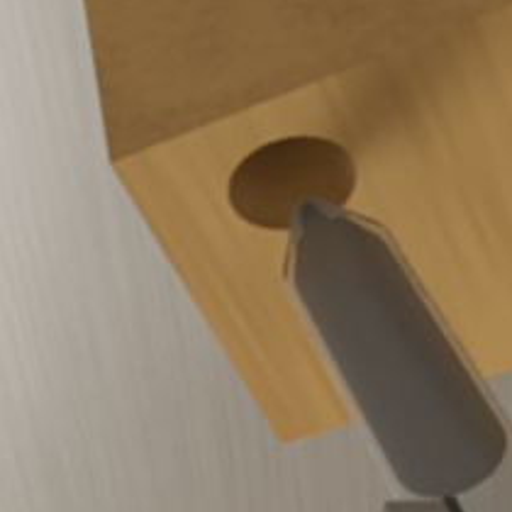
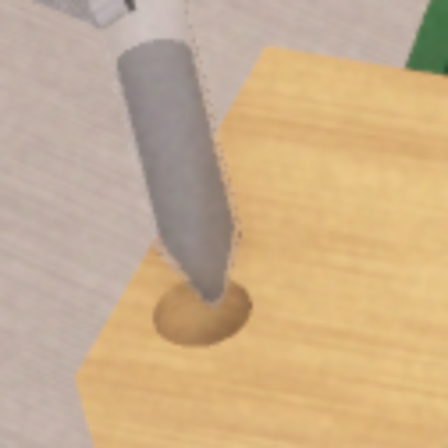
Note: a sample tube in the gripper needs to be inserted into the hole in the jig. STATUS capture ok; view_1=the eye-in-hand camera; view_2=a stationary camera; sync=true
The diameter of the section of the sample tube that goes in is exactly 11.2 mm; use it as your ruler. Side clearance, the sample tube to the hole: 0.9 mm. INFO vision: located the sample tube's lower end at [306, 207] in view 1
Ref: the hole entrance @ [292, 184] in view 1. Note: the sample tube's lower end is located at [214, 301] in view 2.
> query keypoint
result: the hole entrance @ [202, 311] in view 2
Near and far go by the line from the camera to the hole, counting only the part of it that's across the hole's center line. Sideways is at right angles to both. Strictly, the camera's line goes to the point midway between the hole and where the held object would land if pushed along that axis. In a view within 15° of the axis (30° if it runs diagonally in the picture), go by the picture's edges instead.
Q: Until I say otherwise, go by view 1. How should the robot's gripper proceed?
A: Swing the sample tube's rear end 9° left and 8° farther from the camera, pivoting on its tip. Move the sample tube 0.8 mm left and 1.7 mm closer to the camera. Then guide it straight in.
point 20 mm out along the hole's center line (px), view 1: [332, 331]
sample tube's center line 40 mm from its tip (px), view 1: [462, 474]
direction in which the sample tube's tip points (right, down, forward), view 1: [-0.11, -0.55, 0.83]
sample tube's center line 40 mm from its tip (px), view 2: [150, 42]
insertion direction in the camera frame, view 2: [0.00, 0.69, 0.73]
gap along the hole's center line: 1.9 mm
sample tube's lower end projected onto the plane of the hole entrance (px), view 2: [216, 311]
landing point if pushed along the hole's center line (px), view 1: [303, 194]
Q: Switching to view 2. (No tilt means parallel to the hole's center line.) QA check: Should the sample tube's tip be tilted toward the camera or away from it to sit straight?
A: The tip should be tilted 12° away from the camera.
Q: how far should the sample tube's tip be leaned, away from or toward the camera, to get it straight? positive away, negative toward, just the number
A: +12°
